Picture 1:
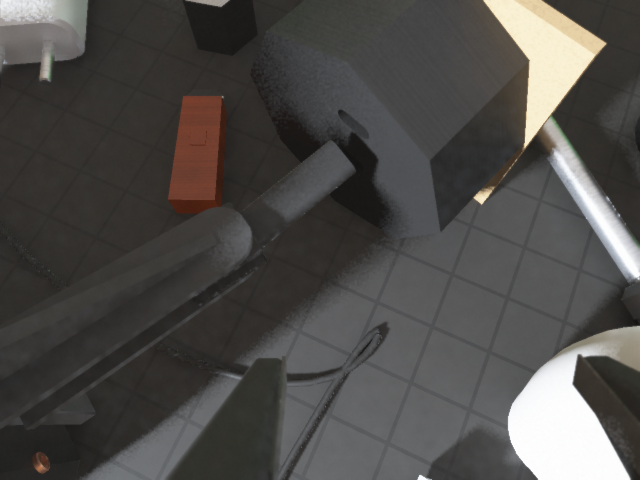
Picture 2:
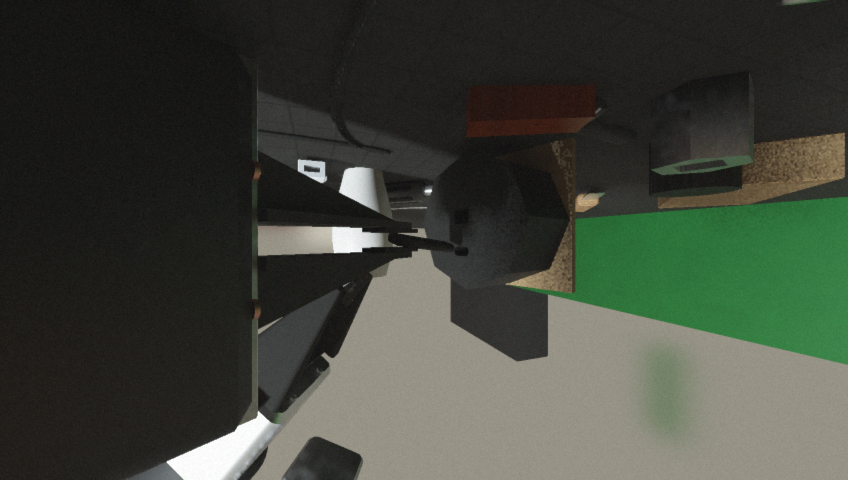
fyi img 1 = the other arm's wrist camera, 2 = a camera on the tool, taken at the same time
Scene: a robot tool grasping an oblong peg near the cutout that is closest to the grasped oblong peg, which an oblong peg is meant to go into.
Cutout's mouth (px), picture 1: (353, 124)
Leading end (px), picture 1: (342, 156)
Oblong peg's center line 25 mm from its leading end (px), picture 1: (265, 219)
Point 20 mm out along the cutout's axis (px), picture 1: (297, 176)
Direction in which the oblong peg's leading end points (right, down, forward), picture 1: [0.77, -0.63, 0.11]
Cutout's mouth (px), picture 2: (461, 251)
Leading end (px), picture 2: (447, 247)
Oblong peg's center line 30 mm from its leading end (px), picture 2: (405, 240)
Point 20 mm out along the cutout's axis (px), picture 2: (433, 252)
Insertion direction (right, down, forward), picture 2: [0.77, 0.00, 0.63]
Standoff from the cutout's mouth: 7 mm
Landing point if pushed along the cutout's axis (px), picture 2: (456, 246)
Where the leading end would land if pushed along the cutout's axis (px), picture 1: (362, 137)
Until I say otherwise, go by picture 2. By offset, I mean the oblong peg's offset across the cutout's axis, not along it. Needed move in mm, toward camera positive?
3 mm
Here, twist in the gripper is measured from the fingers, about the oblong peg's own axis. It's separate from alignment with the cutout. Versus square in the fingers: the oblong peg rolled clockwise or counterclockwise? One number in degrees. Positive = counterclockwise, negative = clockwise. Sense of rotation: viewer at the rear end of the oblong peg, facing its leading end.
-16.5
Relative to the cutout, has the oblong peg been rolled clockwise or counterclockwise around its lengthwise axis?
Clockwise
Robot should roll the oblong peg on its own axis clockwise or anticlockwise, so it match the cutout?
anticlockwise
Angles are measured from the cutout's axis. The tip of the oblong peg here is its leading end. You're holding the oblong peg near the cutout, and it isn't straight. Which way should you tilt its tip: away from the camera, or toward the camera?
toward
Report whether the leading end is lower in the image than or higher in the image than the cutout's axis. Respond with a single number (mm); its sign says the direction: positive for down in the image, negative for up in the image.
-3
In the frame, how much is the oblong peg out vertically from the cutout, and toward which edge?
3 mm, toward the top edge
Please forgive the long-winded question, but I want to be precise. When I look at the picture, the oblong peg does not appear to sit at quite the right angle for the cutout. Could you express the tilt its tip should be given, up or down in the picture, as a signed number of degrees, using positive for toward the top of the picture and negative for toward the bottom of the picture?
+6.2°
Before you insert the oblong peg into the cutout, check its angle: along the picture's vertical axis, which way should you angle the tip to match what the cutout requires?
Up
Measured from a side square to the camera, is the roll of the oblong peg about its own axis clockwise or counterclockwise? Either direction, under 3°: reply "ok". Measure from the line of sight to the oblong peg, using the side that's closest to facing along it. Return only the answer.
Clockwise
